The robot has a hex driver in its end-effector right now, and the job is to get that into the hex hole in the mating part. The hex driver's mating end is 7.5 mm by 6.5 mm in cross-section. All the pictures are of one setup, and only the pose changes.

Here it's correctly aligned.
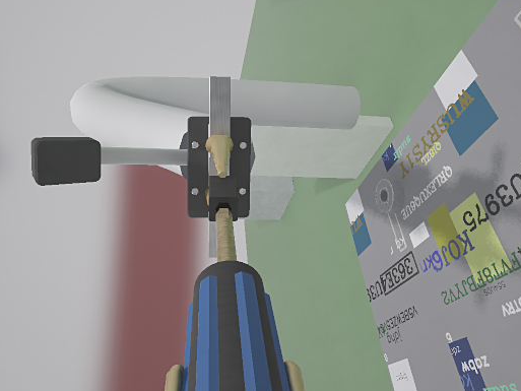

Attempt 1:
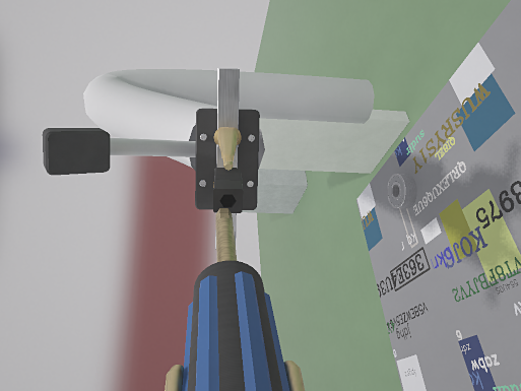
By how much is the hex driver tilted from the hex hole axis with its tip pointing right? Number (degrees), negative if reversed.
-2
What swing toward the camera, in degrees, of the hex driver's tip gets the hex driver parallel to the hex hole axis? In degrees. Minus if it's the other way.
1
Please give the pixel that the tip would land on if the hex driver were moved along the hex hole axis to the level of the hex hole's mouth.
[223, 207]
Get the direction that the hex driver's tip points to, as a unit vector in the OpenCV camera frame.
[-0.07, -0.34, 0.94]

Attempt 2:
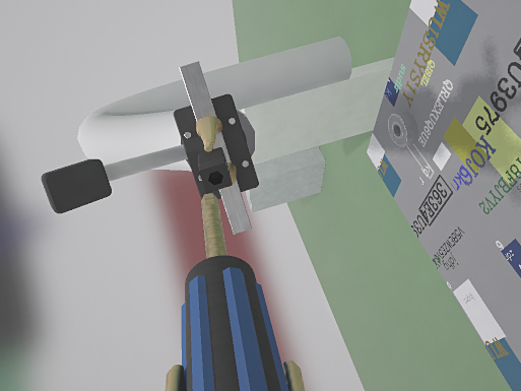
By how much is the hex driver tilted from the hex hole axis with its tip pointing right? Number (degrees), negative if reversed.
-1
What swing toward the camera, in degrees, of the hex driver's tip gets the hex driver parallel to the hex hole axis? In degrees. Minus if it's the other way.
-6
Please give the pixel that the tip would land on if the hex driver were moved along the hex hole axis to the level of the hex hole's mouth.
[208, 182]
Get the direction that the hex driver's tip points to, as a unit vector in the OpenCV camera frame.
[-0.14, -0.43, 0.89]
